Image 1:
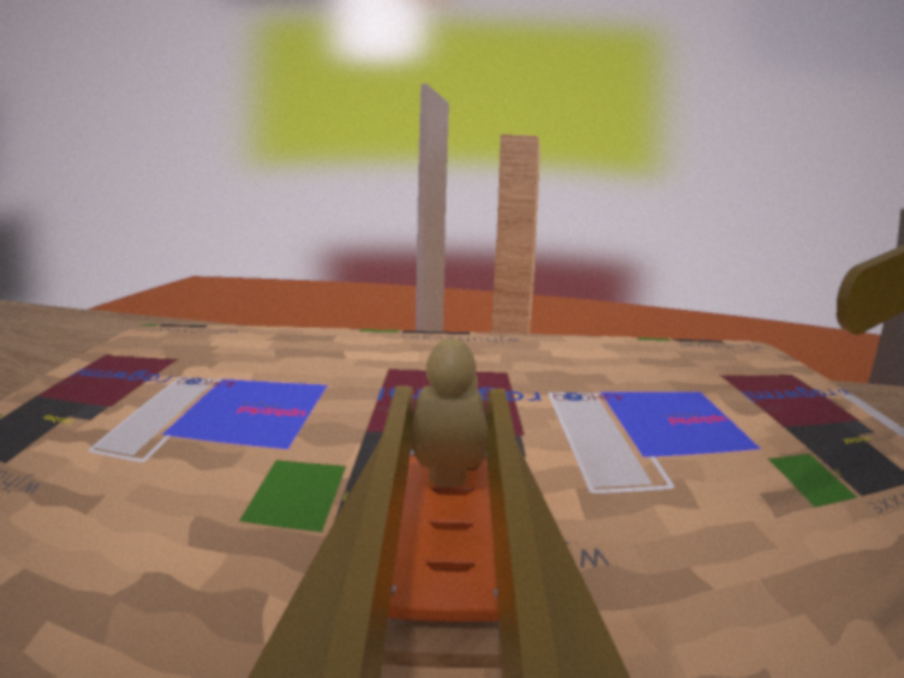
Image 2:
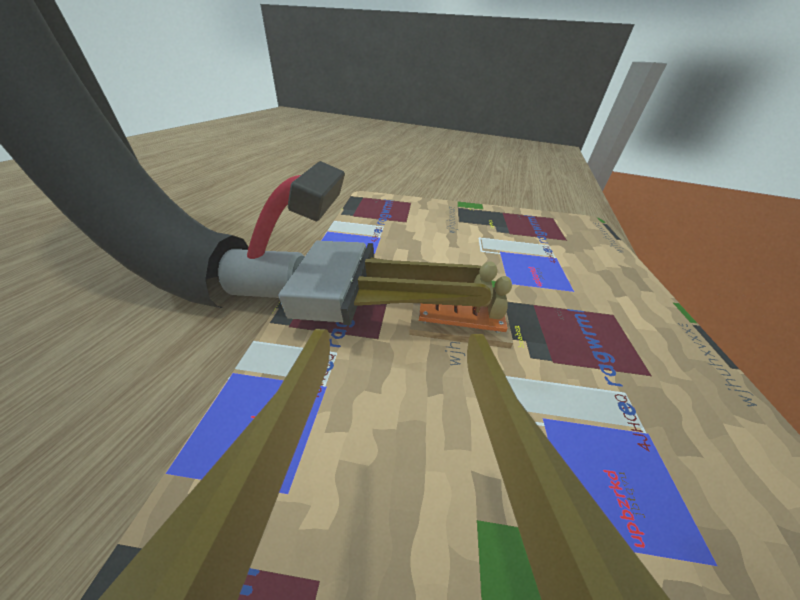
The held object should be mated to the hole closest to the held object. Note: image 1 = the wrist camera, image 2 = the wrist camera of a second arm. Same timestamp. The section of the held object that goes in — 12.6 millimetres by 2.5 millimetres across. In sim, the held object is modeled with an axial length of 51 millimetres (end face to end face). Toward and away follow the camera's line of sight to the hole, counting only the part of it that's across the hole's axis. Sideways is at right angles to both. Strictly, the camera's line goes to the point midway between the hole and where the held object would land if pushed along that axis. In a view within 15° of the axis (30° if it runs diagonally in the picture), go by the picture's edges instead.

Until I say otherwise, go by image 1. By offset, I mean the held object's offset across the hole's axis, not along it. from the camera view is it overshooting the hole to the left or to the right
to the left
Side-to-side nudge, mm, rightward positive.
2 mm
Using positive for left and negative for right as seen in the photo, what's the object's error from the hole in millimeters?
+2 mm
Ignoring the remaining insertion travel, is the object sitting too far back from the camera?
Yes.
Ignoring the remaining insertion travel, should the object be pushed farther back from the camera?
No.
